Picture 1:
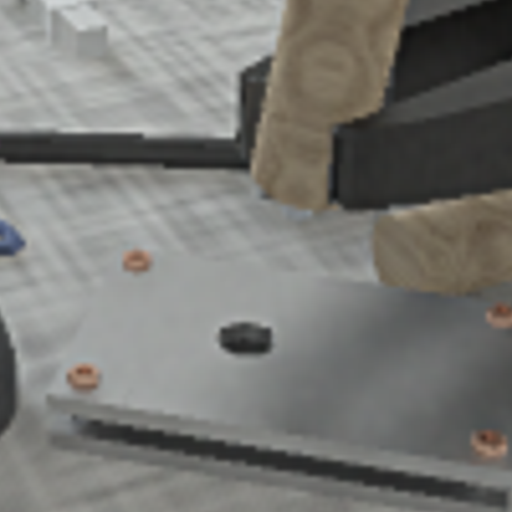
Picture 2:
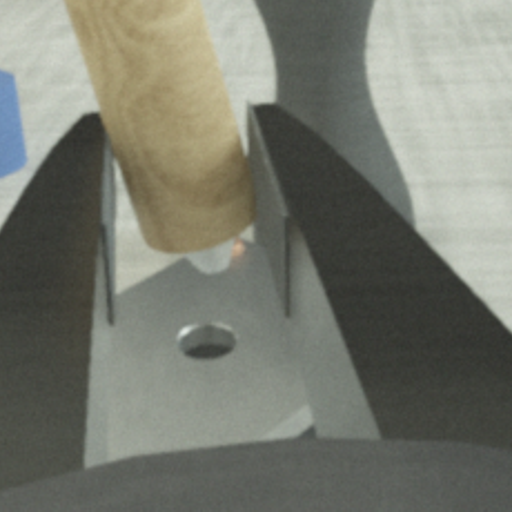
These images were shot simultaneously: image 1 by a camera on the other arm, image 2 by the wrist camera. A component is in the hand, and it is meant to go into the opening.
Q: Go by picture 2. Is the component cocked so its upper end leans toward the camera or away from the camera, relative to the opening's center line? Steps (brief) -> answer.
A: If it were straight, the component would be seen about 61° from end-on
It's seen about 59° from end-on
Its upper end leans 61 - 59 = 2° toward the camera, so its tip points away from the camera
So: Toward
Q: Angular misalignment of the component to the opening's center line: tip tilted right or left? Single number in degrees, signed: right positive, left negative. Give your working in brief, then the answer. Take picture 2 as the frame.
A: Tip at [214, 264]
30 mm back along its center line: [163, 101]
If it were straight, that would be at [196, 93]
The difference has a component of 33.0 px left
At about 6.3 px/mm, that's 33.0 / 6.3 = 5.2 mm
Its upper end leans asin(5.2 / 30) = 10° that way, so its tip points right
So: 10
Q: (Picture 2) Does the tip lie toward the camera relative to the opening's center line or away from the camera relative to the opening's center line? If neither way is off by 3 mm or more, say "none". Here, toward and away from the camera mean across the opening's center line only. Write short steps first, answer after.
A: Picture 2: tip at [214, 264], opening at [207, 340]
Picture 1: tip at [295, 213], opening at [247, 338]
Let g be the gap along the axis, d the offset away from picture 2's camera, and s the offset to the right in picture 2
s ≈ 2.8 mm
In picture 2 it looks 11.7 mm out along the axis: 0.84 g + 0.55 d = 11.7
In picture 1 it looks 24.0 mm out along the axis: 0.8 g - 0.38 d + 0.47 s = 24.0
Solving: g = 22.3 mm, d = -12.8 mm
So: Toward
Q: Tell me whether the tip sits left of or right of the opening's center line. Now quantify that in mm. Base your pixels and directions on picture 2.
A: Right, 2.8 mm
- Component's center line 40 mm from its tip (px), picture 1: [338, 34]
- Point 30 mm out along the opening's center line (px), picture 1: [253, 204]
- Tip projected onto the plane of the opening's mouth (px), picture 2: [227, 383]
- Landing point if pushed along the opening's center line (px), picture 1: [289, 309]
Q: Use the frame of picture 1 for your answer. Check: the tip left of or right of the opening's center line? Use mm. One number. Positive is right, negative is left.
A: 7.9
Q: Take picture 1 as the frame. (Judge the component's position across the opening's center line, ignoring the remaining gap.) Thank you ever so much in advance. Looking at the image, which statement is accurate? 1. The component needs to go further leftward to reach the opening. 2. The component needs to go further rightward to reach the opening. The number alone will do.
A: 1
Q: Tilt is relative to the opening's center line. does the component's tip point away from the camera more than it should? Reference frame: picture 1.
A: yes
